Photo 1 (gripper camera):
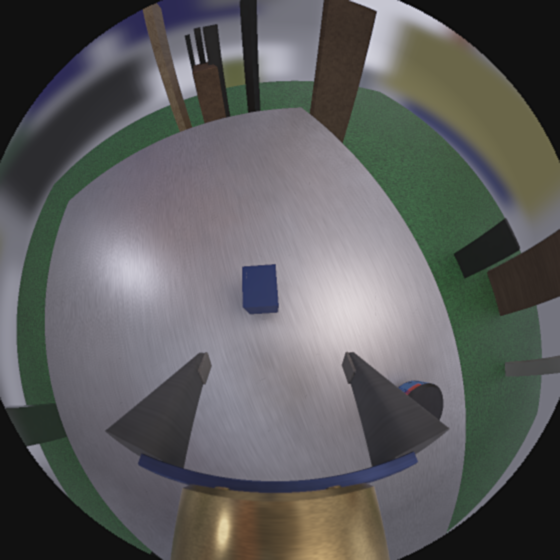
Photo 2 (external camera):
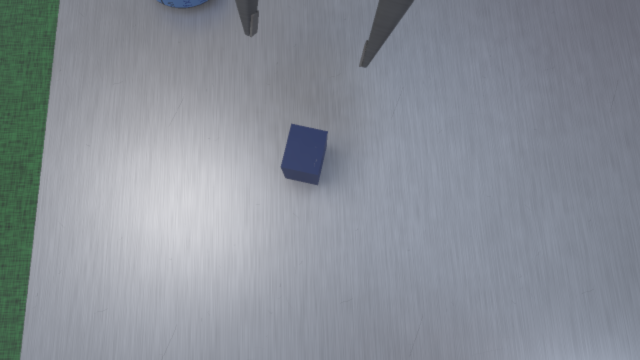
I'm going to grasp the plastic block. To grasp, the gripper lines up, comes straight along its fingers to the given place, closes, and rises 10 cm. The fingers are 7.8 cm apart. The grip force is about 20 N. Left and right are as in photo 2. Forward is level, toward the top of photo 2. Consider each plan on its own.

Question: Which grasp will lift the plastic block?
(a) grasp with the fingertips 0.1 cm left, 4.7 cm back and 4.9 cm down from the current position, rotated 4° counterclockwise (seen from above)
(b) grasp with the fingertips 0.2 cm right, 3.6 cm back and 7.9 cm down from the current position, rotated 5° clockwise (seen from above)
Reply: (a)

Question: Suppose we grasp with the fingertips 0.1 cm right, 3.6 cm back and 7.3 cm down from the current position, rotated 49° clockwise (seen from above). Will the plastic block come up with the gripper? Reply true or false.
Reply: false

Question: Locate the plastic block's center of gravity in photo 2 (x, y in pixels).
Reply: [305, 156]
